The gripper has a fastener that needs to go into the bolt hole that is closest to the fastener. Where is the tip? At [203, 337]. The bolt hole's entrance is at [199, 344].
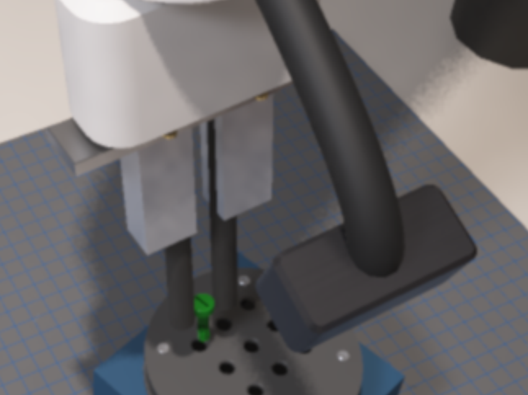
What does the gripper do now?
Tilt the fastener's top 6° right and 2° towards the camera, pivoting on its tip. Shift the fastener 1.3 mm left and 0.9 mm away from the camera. Then push it straight in.
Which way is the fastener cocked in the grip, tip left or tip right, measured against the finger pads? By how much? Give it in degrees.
0°
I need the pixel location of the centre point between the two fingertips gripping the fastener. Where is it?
[204, 313]
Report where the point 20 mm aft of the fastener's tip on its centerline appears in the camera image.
[202, 305]
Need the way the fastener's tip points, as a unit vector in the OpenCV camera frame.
[0.10, 0.72, 0.69]
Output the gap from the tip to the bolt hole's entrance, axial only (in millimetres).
7.0 mm
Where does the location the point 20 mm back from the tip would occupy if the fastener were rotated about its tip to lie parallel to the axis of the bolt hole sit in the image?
[207, 308]
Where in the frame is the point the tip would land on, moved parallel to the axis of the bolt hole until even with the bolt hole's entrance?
[202, 346]
